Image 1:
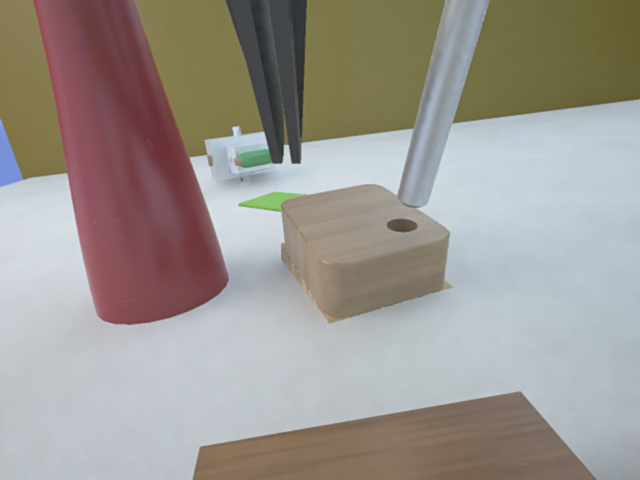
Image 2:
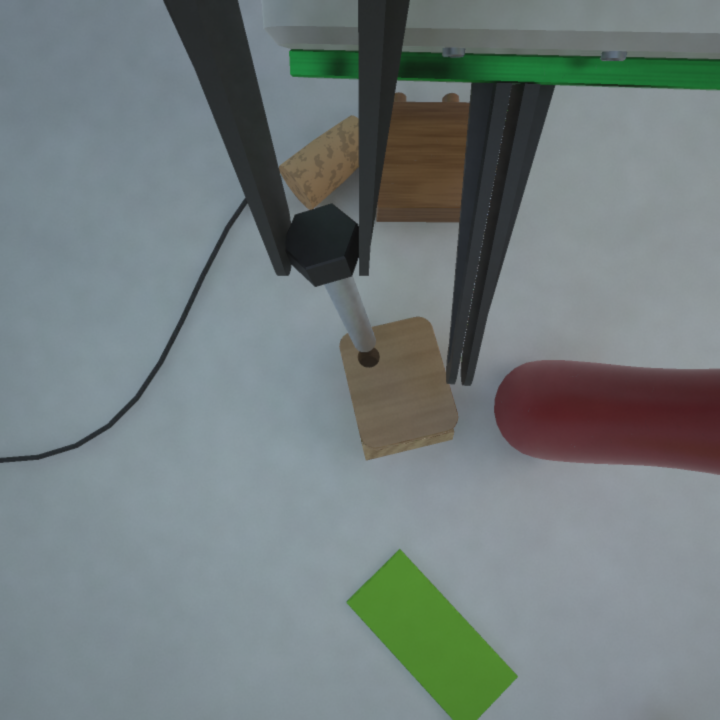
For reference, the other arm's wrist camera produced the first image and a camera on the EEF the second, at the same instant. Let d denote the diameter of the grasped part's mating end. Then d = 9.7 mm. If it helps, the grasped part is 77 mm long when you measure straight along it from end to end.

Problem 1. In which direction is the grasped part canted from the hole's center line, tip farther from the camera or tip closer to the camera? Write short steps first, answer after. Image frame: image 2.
Tip at [365, 343]
50 mm back along its center line: [340, 285]
If it were straight, that would be at [363, 299]
The difference has a component of 16.0 px farther from the camera
At about 2.84 px/mm, that's 16.0 / 2.84 = 5.6 mm
Its tail end leans asin(5.6 / 50) = 6° that way, so its tip points closer to the camera
So: closer
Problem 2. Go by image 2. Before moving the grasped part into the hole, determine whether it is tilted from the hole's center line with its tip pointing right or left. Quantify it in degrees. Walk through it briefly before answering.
Tip at [365, 343]
50 mm back along its center line: [340, 285]
If it were straight, that would be at [363, 299]
The difference has a component of 22.4 px left
At about 3.05 px/mm, that's 22.4 / 3.05 = 7.3 mm
Its tail end leans asin(7.3 / 50) = 8° that way, so its tip points right
So: right, 8°
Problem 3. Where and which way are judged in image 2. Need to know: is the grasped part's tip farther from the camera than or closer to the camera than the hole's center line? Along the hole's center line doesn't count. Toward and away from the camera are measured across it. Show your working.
Image 2: tip at [365, 343], hole at [368, 356]
Image 1: tip at [411, 202], hole at [401, 225]
Let g be the gap along the axis, d the offset away from image 2's camera, and s the offset to the right in image 2
s ≈ -1.2 mm
In image 2 it looks 6.1 mm out along the axis: 0.25 g + 0.97 d + 0.01 s = 6.1
In image 1 it looks 7.1 mm out along the axis: 0.9 g - 0.42 d - 0.16 s = 7.1
Solving: g = 9.5 mm, d = 3.9 mm
So: farther
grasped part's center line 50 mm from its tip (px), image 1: [461, 19]
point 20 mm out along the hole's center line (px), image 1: [405, 166]
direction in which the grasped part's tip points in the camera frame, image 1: [-0.11, 0.83, 0.55]
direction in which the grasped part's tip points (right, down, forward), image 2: [0.18, 0.34, 0.92]
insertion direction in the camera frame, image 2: [0.03, 0.24, 0.97]
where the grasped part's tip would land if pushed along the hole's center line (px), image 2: [365, 348]
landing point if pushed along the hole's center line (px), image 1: [409, 229]
